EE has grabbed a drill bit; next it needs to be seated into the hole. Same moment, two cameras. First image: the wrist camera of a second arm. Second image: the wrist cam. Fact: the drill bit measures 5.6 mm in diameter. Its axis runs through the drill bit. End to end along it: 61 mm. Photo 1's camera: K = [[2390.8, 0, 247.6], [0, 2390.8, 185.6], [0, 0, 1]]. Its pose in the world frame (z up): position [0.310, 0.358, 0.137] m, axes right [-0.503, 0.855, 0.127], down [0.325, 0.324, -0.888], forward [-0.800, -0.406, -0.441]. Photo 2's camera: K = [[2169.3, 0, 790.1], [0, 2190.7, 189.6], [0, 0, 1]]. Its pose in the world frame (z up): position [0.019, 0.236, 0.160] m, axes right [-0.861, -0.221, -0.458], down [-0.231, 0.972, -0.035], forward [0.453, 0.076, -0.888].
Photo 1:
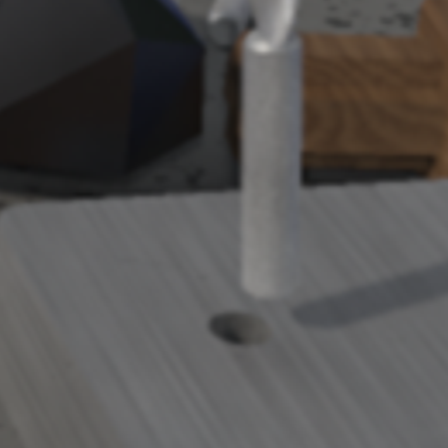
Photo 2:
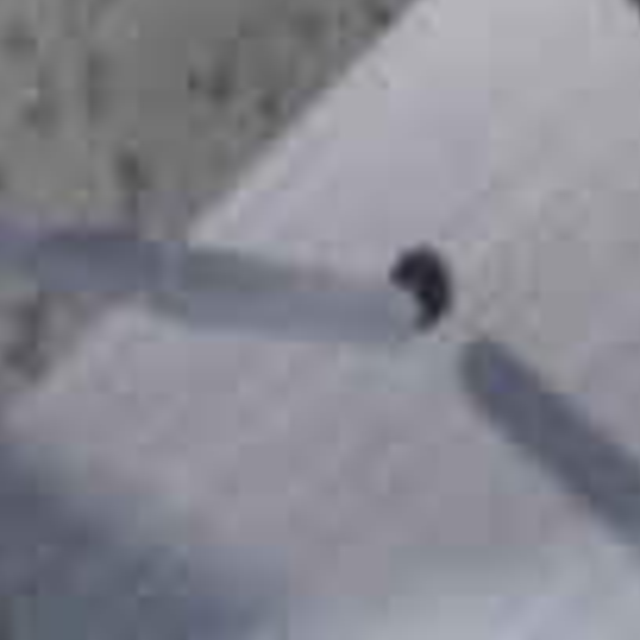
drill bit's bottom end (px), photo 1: (271, 289)
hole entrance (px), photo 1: (240, 328)
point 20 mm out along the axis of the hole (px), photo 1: (266, 151)
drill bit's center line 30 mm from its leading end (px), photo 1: (273, 10)
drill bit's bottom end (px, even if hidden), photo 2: (395, 319)
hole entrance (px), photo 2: (419, 289)
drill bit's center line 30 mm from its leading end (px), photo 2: (111, 270)
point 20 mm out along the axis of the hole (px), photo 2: (250, 291)
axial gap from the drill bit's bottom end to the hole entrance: 4.6 mm
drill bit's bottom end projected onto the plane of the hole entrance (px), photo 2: (430, 318)
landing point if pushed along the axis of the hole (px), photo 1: (265, 329)
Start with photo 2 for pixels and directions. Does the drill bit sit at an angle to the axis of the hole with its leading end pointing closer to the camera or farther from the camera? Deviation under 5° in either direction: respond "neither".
neither
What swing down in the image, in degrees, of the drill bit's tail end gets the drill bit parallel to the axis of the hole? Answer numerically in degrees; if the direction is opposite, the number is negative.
7
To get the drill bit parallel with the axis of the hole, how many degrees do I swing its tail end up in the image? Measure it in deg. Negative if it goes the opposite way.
-7
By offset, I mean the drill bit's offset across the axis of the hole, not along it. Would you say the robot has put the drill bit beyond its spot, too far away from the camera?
No
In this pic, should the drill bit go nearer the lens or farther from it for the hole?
Farther
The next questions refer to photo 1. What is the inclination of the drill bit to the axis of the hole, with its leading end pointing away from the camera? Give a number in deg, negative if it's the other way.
0
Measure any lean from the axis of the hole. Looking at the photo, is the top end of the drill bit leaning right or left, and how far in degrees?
Left, 7°
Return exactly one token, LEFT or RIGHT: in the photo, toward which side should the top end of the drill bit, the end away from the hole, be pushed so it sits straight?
RIGHT
